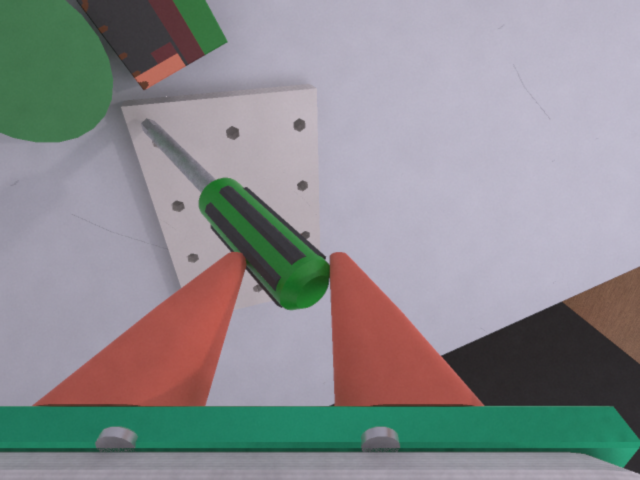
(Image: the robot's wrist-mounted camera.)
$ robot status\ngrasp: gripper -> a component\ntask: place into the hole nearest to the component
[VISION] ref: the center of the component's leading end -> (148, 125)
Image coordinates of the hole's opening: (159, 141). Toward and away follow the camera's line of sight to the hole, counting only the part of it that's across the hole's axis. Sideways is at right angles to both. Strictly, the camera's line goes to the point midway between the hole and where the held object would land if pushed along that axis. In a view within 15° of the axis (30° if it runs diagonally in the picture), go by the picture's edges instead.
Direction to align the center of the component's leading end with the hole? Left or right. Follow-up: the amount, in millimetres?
6 mm right

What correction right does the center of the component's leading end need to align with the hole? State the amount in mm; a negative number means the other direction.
+6

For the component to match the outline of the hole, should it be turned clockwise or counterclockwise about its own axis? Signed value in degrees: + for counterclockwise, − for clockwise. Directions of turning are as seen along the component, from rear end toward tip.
+2

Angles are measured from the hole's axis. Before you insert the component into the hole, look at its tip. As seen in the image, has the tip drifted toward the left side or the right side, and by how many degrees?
The left side, 20 degrees

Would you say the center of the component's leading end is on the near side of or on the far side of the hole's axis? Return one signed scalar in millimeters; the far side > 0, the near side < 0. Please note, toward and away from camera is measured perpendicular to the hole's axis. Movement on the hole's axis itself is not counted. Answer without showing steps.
-9

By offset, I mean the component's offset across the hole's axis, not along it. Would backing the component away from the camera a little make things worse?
No
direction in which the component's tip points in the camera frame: [-0.62, -0.53, 0.59]
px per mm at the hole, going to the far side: 1.9
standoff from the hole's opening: 7 mm
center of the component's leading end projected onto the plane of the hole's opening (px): (149, 121)
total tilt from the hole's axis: 21 deg
